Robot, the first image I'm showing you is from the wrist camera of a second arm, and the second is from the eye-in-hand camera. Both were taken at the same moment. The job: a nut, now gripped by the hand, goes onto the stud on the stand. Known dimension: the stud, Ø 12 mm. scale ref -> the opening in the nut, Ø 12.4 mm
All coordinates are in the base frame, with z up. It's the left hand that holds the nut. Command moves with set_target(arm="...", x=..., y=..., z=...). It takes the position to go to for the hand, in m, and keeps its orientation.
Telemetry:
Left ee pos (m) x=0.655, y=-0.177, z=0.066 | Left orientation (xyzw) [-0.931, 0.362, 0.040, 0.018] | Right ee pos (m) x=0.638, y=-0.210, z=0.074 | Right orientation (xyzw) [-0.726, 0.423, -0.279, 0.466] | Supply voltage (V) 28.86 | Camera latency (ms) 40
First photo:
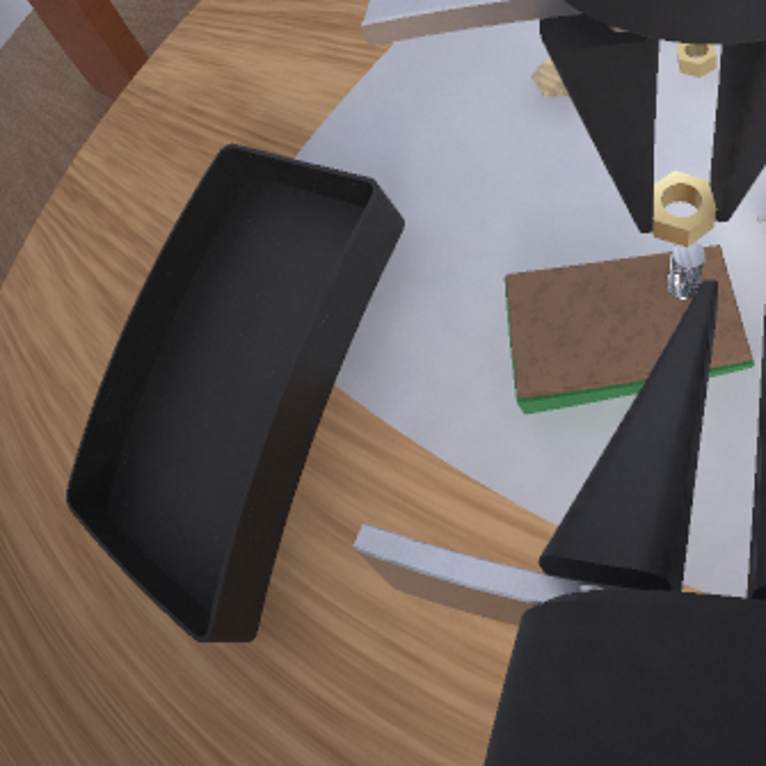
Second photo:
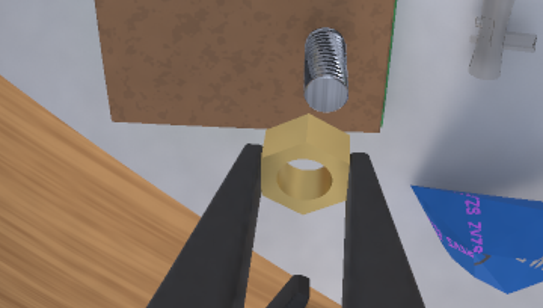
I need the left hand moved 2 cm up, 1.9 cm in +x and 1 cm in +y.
set_target(arm="left", x=0.674, y=-0.167, z=0.086)
